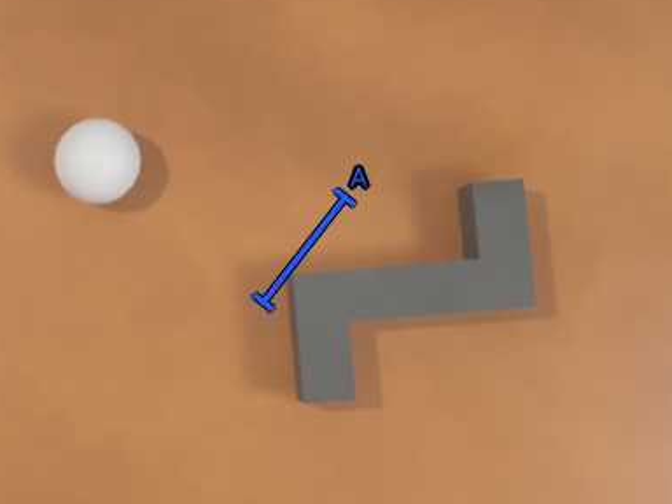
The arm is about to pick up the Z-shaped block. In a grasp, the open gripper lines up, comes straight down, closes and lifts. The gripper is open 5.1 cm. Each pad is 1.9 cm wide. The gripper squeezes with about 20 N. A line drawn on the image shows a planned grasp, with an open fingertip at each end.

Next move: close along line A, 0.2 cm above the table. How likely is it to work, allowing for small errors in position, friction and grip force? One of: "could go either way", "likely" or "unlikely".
unlikely
